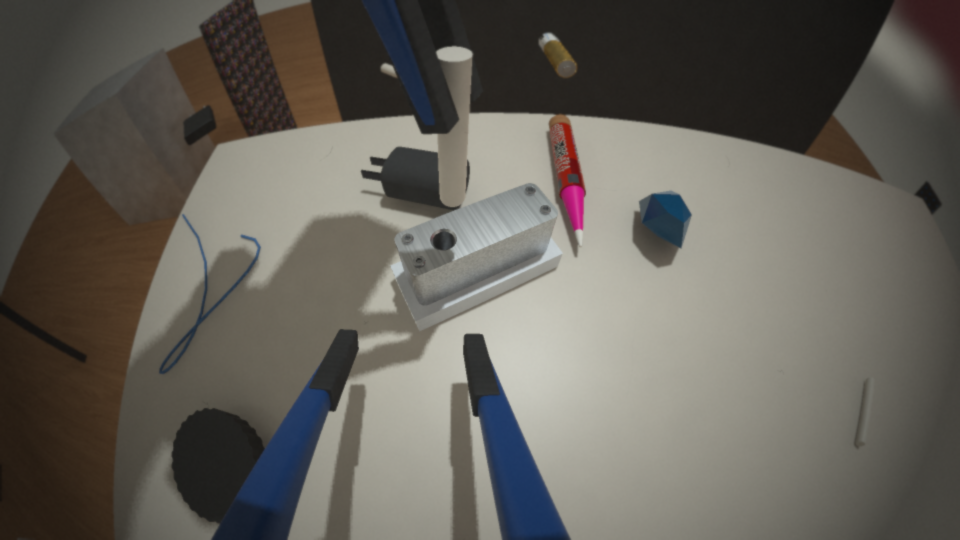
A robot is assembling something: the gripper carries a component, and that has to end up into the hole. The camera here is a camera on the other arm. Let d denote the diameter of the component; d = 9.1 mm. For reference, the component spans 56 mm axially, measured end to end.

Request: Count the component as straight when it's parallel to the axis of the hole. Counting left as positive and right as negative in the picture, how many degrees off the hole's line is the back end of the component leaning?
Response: -2°

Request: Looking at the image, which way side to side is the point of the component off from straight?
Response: Left

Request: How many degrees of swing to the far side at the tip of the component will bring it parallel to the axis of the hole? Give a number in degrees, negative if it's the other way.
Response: -1

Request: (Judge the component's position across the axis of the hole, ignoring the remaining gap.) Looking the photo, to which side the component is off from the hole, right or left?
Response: Right

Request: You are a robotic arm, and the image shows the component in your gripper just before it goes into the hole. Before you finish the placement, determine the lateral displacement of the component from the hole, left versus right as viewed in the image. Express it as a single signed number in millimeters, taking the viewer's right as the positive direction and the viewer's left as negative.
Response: +4.9 mm

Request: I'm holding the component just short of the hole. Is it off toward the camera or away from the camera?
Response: It's off toward the camera.

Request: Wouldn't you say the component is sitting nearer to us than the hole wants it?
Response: Yes
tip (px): (452, 198)
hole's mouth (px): (443, 239)
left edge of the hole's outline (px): (432, 240)
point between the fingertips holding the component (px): (454, 111)
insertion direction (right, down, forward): [-0.02, 0.51, 0.86]
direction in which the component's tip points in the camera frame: [-0.06, 0.49, 0.87]
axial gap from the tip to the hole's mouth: 28.4 mm
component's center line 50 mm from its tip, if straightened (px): (446, 71)
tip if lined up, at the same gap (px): (438, 193)
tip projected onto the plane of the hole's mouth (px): (455, 243)
